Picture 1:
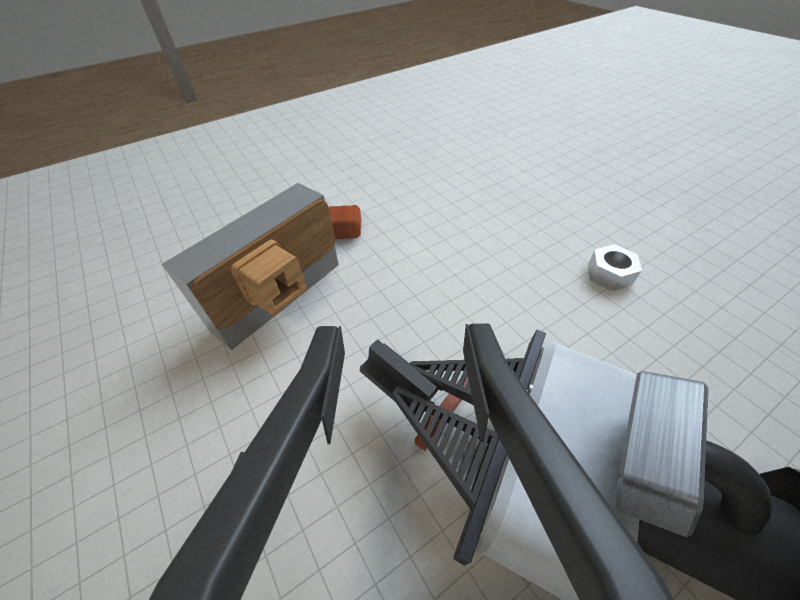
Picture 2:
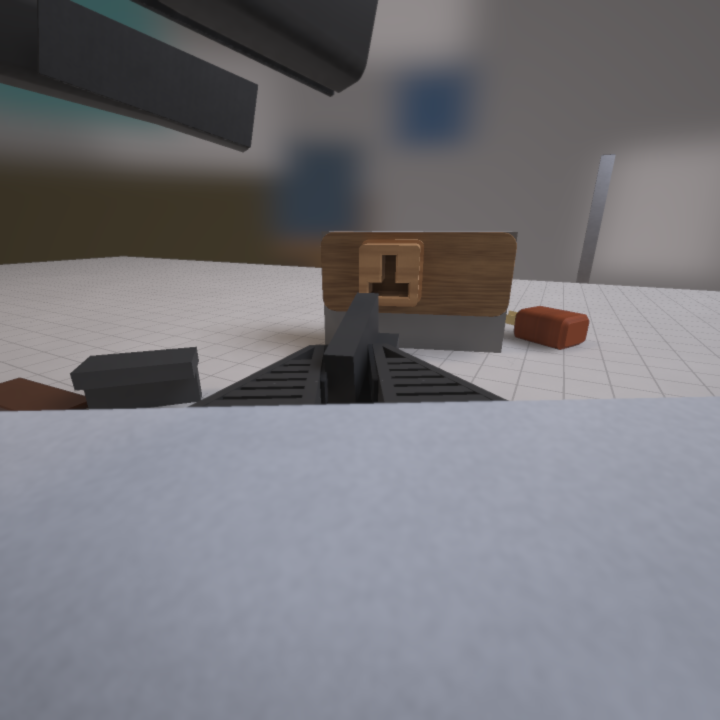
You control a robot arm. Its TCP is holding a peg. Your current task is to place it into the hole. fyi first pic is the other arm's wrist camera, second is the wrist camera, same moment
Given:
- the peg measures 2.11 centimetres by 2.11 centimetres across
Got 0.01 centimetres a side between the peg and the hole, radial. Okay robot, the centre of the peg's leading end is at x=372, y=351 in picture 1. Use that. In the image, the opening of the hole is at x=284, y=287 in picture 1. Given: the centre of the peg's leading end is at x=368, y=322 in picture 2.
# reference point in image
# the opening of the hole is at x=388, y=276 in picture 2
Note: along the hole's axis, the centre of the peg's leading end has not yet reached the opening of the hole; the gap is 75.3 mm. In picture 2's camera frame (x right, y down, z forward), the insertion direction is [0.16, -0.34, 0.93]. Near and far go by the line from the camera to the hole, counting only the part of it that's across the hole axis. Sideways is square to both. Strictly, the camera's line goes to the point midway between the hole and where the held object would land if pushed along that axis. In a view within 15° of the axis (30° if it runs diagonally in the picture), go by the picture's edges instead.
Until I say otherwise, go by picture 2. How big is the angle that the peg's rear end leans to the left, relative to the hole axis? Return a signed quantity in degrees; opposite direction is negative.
1.1
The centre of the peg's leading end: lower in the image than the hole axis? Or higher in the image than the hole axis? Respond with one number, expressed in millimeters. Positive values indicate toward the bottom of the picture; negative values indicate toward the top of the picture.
6.1
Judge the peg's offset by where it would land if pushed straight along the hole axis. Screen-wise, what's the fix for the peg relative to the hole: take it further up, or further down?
Take it further up on the screen.
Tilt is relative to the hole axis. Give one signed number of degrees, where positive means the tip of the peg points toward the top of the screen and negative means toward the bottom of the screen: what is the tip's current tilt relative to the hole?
10.0
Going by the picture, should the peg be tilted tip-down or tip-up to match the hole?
tip-down
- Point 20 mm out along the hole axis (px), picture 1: x=305, y=301
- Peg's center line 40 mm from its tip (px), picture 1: x=426, y=396
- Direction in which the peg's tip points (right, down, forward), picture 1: [-0.76, -0.58, 0.29]
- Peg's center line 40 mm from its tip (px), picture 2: x=342, y=388
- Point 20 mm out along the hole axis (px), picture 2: x=384, y=281
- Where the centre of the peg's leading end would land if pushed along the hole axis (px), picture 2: x=388, y=288
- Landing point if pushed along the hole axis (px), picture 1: x=287, y=293
